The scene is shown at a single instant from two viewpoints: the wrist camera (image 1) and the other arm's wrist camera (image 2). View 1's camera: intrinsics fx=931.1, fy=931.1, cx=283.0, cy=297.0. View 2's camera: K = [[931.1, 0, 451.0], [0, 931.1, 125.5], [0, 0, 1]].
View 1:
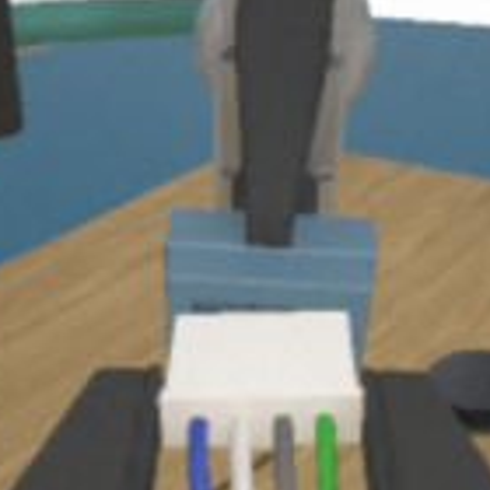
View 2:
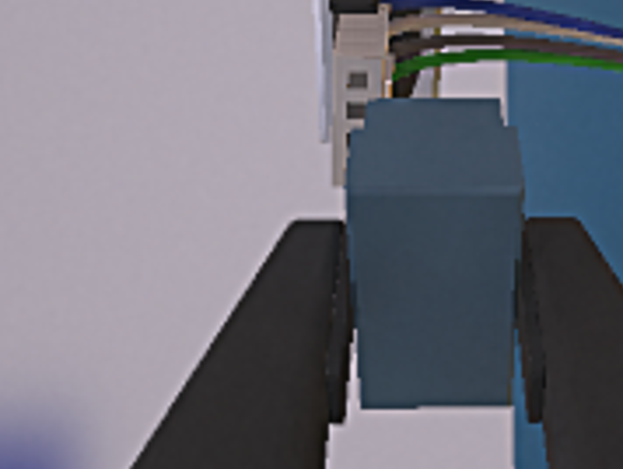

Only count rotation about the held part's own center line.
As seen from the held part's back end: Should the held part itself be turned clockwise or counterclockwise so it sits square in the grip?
Clockwise

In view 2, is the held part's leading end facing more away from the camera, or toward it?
Toward

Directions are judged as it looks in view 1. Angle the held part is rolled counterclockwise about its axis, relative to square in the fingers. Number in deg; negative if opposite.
+2

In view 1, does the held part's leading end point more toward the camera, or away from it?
Away
